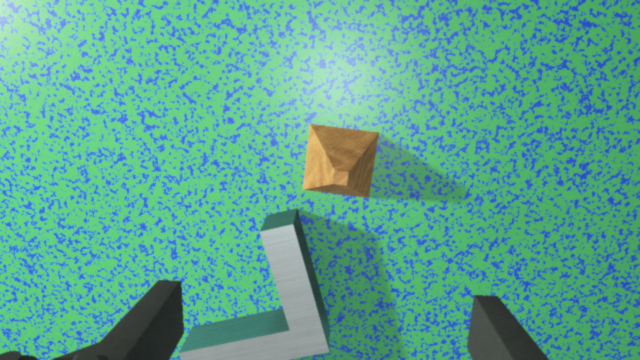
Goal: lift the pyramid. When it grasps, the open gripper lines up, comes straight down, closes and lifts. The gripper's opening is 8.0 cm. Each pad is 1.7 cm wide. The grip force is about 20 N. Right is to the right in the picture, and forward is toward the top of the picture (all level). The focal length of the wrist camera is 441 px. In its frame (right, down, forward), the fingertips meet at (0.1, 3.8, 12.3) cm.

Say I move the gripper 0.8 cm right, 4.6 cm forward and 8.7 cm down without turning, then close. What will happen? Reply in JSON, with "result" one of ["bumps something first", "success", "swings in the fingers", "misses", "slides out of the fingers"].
{"result": "misses"}

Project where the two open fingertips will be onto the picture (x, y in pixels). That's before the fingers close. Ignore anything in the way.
(258, 108) and (439, 114)

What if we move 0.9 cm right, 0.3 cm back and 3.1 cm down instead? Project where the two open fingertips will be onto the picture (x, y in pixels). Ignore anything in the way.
(238, 267) and (469, 278)

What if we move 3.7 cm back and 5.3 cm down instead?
(232, 316) and (424, 325)
